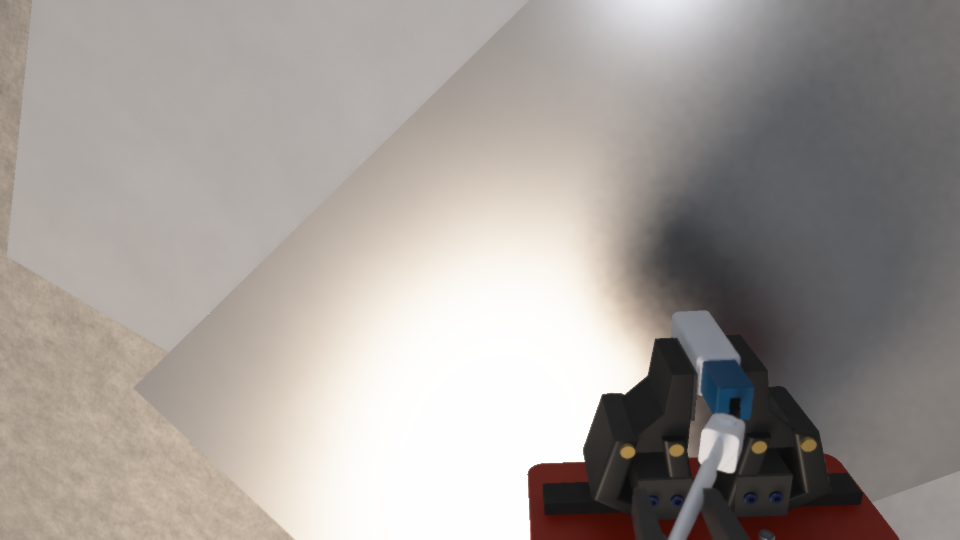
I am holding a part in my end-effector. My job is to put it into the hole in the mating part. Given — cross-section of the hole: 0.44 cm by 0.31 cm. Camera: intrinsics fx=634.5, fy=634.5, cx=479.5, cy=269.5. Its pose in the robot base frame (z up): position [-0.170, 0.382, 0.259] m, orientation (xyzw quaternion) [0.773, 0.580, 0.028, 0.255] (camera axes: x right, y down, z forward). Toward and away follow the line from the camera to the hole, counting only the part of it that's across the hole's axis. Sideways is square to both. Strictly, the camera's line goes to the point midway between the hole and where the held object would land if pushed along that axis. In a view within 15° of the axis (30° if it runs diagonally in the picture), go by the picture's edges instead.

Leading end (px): (736,412)
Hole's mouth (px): (734,404)
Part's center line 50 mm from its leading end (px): (691,507)
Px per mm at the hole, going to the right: 3.7
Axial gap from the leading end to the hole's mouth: 2.1 mm
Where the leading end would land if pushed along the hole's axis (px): (733,408)

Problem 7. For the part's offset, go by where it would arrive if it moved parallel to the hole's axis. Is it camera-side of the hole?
No.

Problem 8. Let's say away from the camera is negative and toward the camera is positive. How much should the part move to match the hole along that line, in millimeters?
+1.0 mm

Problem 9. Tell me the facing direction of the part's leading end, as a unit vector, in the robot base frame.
[0.25, 0.22, -0.94]

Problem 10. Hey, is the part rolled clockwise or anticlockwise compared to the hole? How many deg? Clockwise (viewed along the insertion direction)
Clockwise, 2°

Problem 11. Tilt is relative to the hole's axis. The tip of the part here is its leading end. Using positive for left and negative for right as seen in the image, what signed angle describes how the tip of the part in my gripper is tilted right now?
-21°

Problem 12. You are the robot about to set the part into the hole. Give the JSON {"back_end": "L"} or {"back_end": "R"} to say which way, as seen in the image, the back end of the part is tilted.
{"back_end": "L"}

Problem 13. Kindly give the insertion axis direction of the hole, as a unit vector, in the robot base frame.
[-0.02, -0.24, -0.97]

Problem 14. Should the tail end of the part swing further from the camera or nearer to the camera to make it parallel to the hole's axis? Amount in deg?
Further, 23°
